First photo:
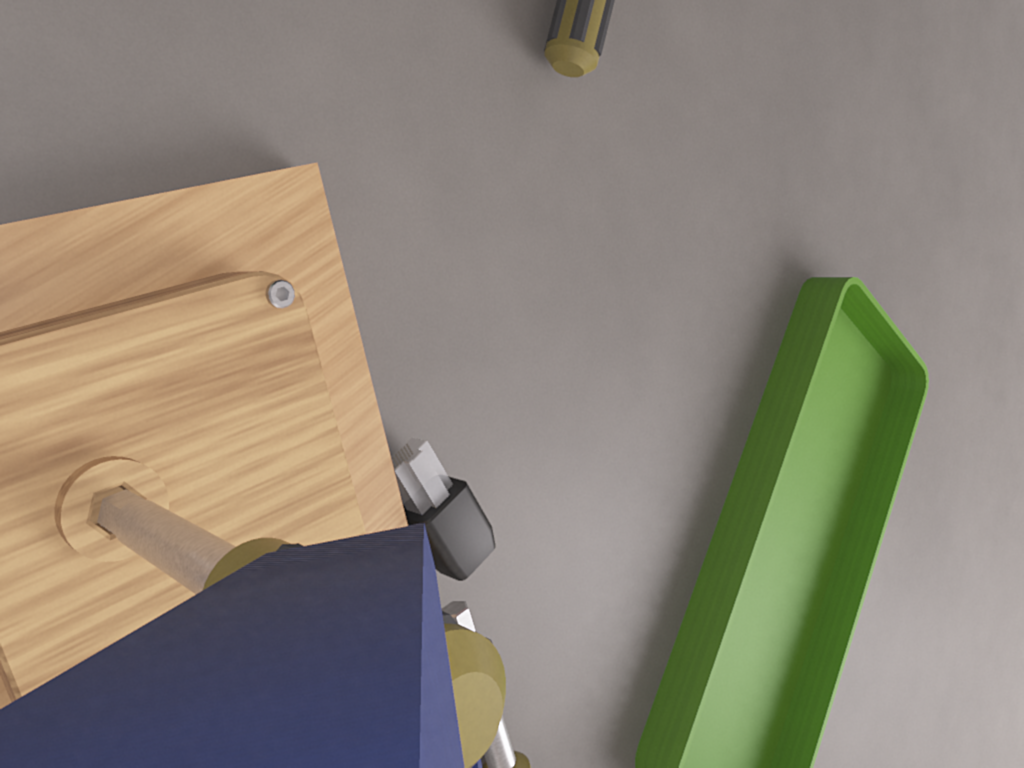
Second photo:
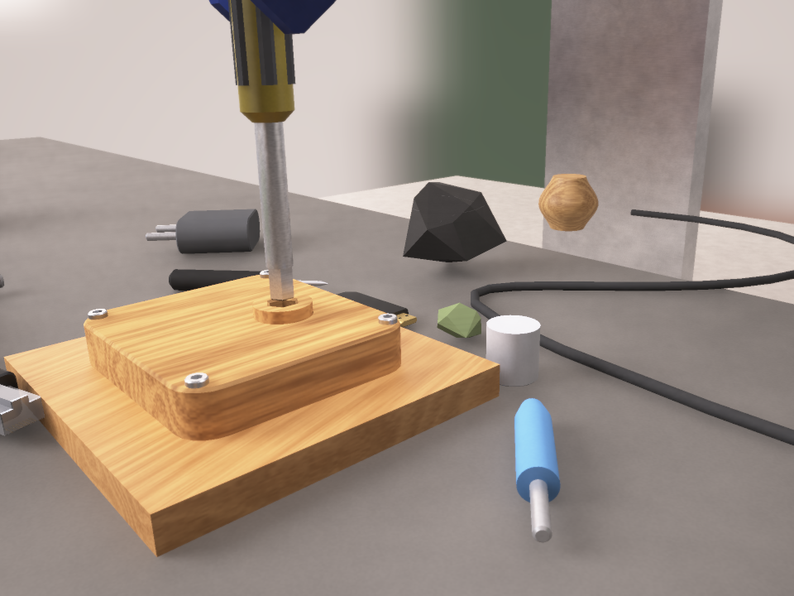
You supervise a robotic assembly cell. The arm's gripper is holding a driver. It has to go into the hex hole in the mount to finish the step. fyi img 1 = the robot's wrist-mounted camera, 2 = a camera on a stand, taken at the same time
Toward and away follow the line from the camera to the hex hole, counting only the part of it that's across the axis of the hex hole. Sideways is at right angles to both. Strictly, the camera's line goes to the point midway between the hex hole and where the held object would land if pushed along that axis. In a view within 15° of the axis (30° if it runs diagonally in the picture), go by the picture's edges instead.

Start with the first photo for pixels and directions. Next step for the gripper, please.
It's lined up and straight, so guide it straight in.
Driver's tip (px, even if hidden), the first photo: (119, 511)
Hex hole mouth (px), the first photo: (117, 510)
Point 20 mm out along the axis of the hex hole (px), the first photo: (157, 535)
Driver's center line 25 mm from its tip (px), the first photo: (172, 543)
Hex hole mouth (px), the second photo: (282, 302)
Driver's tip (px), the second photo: (282, 297)
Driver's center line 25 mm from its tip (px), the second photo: (275, 216)
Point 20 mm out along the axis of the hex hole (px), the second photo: (277, 237)
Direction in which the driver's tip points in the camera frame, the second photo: [0.02, 0.95, 0.31]
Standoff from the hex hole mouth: 1.5 mm
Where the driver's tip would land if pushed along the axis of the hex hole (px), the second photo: (282, 302)
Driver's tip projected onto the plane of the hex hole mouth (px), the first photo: (117, 509)
